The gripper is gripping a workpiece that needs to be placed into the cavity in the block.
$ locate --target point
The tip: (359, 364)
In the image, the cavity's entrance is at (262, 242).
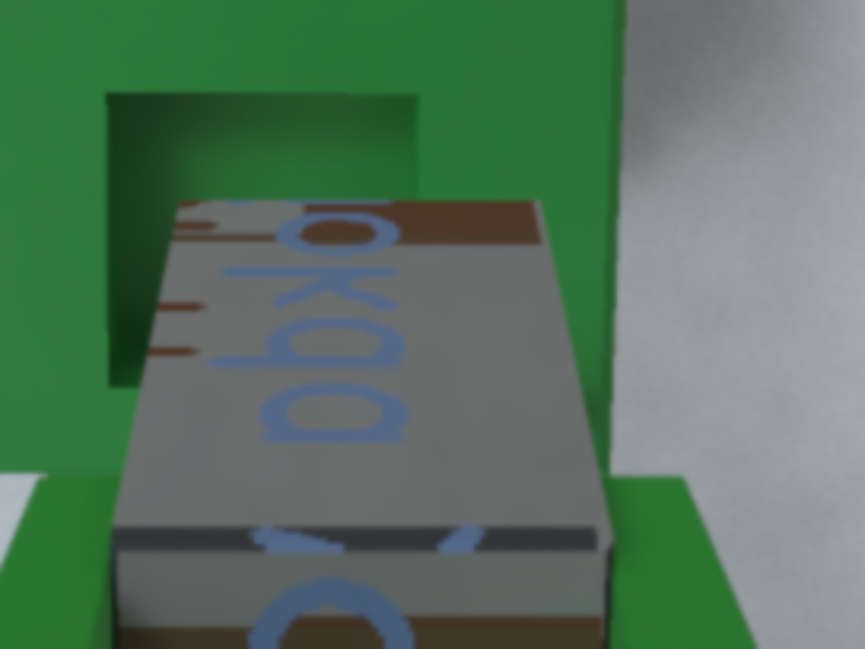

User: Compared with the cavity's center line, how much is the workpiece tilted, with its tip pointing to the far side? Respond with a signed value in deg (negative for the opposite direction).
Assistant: -3
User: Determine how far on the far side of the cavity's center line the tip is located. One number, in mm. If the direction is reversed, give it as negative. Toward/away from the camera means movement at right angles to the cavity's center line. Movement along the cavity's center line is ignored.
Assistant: -0.2
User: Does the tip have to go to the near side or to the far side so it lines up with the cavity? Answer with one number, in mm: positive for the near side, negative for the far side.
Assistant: -0.2
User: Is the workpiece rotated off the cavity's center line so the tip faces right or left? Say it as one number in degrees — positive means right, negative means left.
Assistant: +1
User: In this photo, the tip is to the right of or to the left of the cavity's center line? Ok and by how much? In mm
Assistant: 8.3 mm right
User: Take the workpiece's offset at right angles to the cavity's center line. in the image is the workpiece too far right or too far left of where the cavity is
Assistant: too far right
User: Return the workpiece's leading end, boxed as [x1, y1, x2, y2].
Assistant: [186, 203, 533, 519]
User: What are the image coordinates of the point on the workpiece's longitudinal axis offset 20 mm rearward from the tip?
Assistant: (360, 486)
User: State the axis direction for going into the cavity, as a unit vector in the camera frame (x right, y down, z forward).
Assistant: [-0.02, -0.18, 0.98]
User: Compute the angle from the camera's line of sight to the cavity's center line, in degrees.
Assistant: 19
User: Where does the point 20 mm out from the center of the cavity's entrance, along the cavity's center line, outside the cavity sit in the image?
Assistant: (257, 322)
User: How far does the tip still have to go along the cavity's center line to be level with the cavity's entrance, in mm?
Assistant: 29.9 mm
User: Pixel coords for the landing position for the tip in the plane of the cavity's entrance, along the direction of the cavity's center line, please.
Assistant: (352, 239)
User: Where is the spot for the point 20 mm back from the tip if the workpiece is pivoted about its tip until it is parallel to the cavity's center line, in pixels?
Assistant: (366, 473)
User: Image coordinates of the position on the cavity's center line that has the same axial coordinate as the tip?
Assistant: (254, 367)
